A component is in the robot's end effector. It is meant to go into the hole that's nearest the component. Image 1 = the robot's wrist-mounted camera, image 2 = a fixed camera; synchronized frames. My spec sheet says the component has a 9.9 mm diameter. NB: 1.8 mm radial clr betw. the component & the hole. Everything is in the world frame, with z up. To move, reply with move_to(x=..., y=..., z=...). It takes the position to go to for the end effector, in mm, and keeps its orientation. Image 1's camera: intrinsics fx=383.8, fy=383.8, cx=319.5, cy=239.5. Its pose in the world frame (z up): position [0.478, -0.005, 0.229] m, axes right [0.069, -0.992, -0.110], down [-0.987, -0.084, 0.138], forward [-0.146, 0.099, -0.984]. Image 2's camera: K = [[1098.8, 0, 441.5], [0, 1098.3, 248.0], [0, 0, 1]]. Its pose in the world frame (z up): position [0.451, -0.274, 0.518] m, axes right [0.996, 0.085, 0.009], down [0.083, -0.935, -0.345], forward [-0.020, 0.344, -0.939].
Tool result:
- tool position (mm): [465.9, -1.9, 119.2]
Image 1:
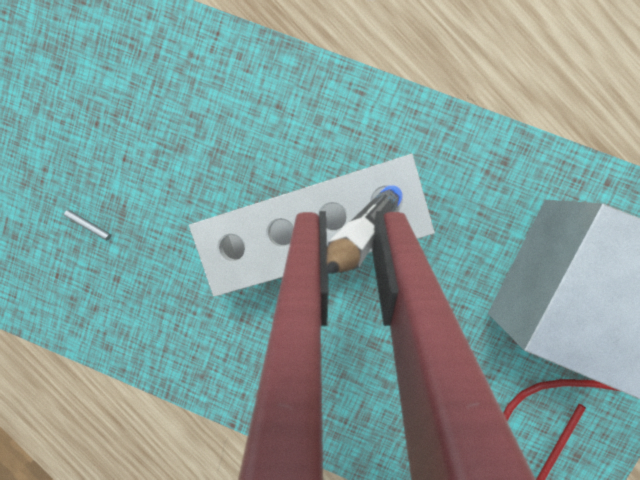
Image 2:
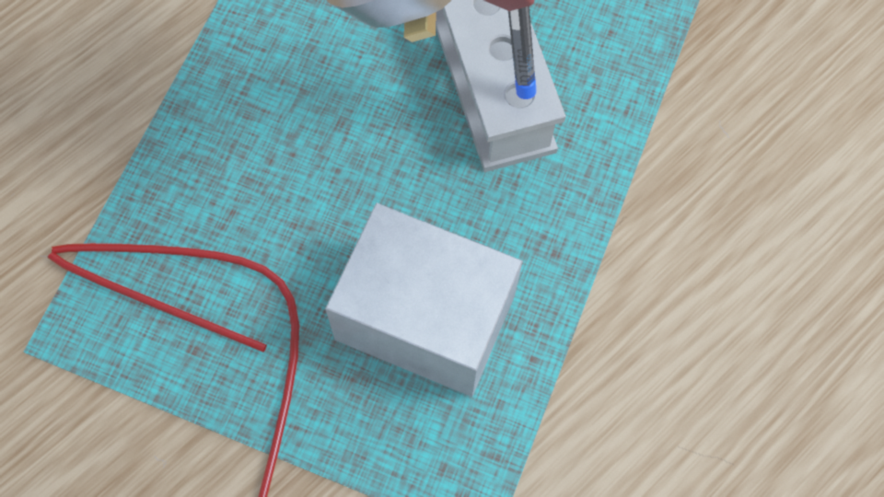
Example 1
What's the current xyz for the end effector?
[465.9, -1.9, 119.2]
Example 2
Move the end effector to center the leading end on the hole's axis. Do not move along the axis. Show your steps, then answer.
Now at [465.9, -1.9, 119.2]
Move by [-3.1, 2.0, 0.0]
x: 465.9 - 3.1 = 462.8
y: -1.9 + 2.0 = 0.1
z: 119.2 + 0.0 = 119.2
=> move_to(x=462.8, y=0.1, z=119.2)
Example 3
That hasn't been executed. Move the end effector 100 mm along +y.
move_to(x=465.9, y=98.1, z=119.2)
